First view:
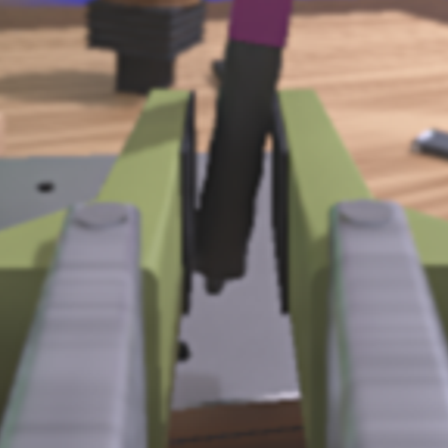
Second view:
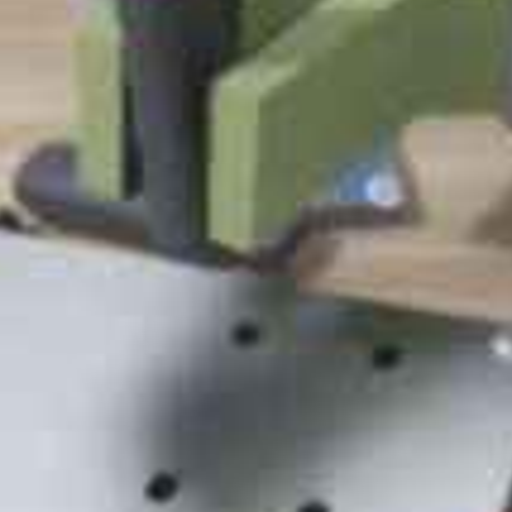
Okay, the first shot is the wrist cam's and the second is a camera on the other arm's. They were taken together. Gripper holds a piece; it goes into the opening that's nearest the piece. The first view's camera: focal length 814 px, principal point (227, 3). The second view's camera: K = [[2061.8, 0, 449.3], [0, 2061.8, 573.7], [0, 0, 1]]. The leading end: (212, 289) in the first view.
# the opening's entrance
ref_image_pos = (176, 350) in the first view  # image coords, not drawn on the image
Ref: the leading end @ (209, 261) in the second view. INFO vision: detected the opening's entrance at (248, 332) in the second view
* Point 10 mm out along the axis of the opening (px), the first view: (180, 288)
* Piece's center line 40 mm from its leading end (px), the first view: (257, 24)
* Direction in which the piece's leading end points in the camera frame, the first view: [-0.16, 0.98, 0.15]
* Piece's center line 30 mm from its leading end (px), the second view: (175, 36)
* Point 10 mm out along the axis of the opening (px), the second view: (246, 266)
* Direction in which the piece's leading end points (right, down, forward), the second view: [0.06, 0.76, 0.65]
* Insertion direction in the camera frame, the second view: [-0.04, 0.74, 0.67]
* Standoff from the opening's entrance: 9.5 mm
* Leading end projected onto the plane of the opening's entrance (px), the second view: (212, 324)
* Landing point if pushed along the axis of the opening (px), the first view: (209, 349)
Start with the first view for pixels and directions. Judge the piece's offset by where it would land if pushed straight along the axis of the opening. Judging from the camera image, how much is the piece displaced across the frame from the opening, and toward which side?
4.7 mm toward the right
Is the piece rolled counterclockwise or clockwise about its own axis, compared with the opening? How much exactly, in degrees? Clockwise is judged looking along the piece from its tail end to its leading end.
Hard to tell from this view: probably between 27° clockwise and 9° counterclockwise. A closer look or another angle would help.
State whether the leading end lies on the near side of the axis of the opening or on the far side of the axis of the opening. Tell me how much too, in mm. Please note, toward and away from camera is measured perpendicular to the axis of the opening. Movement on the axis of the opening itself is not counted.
Far side, 0.8 mm
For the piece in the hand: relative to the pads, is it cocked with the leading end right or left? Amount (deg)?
Left, 10°
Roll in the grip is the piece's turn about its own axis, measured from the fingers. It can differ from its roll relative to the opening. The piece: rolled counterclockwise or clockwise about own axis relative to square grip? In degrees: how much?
Can't tell exactly from this view: probably between 20° clockwise and 16° counterclockwise. A closer look or another angle would help.
